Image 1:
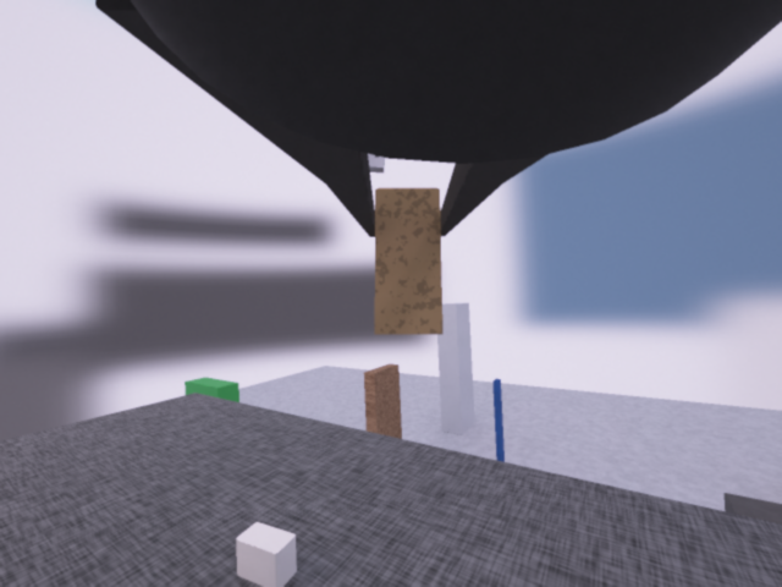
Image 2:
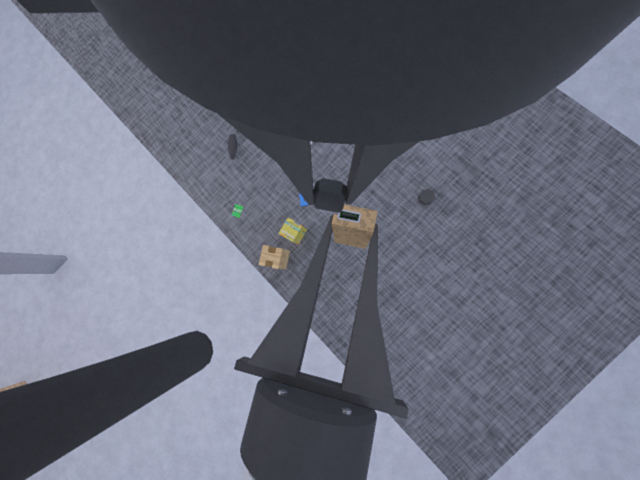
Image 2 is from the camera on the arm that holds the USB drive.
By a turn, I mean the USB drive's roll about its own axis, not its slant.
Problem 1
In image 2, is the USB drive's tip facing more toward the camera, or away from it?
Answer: Away

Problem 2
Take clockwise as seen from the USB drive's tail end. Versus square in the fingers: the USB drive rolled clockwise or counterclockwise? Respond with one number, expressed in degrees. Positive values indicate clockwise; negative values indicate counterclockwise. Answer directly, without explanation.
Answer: 12
